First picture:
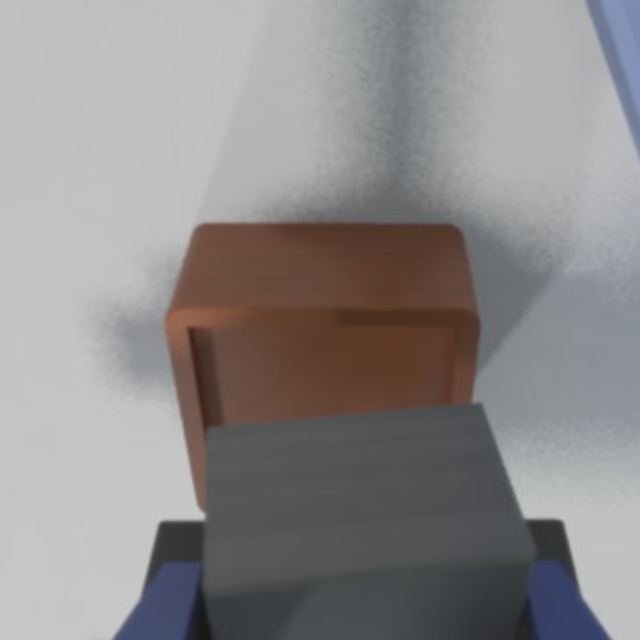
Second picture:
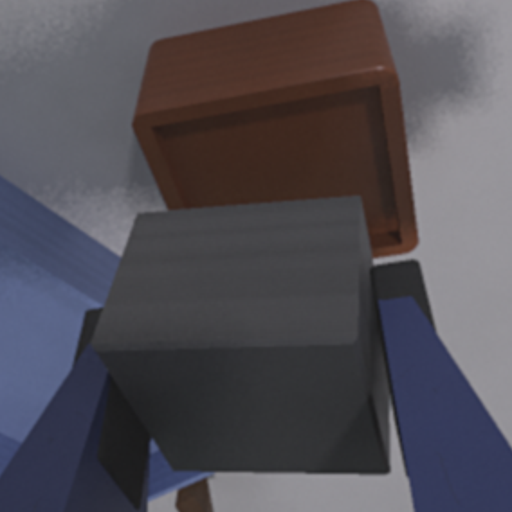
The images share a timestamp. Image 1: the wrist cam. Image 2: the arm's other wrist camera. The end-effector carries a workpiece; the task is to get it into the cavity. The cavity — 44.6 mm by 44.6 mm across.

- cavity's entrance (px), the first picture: (325, 425)
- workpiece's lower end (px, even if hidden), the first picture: (347, 502)
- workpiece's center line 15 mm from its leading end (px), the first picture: (359, 580)
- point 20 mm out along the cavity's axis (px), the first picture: (321, 510)
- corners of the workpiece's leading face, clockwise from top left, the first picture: (213, 427), (474, 403), (456, 563), (238, 588)
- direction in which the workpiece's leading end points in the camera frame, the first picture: [-0.14, -0.61, 0.78]
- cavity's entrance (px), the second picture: (285, 190)
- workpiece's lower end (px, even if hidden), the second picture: (270, 275)
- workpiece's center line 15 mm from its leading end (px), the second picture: (260, 343)
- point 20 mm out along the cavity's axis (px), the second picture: (289, 262)
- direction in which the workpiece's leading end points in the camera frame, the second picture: [0.12, -0.64, 0.76]
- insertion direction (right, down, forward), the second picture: [-0.01, -0.62, 0.78]
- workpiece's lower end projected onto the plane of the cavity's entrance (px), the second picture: (268, 201)
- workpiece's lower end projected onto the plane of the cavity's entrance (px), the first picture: (349, 415)

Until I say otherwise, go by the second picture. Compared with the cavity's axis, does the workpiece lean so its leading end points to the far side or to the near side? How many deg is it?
1 deg to the near side

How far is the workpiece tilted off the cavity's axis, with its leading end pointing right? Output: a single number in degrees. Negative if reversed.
7

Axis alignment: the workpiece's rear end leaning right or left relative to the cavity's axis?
left

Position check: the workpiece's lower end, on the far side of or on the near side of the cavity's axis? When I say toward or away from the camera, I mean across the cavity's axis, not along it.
far side

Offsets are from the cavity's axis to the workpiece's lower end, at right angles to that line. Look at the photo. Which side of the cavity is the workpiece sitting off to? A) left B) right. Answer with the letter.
A

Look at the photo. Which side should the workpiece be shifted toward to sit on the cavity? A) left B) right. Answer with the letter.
B

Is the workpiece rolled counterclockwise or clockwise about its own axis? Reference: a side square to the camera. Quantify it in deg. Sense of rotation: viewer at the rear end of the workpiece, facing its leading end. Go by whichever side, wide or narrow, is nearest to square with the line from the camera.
18 deg counterclockwise

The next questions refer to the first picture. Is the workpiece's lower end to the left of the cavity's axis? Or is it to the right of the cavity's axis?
right

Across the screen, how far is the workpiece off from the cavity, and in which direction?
4.1 mm to the right

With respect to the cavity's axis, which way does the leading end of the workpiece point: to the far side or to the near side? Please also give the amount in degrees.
0 deg
